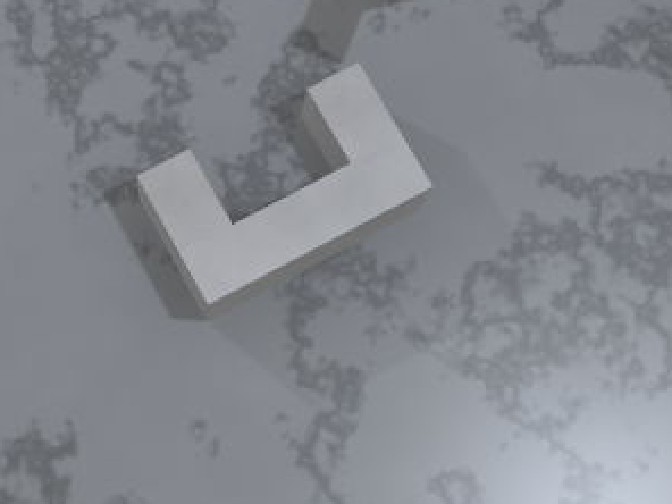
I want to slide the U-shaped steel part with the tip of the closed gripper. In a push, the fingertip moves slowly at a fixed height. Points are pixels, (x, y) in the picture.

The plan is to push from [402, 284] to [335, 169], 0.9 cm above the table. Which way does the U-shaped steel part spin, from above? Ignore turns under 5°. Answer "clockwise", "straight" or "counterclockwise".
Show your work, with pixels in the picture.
In the picture, it goes mostly up.
The center of mass is at [288, 204]. Projected to the push's height, it's at [287, 209].
The push's line passes right of the center of mass.
Pushing up, right of the center of mass, turns it counterclockwise.
Answer: counterclockwise
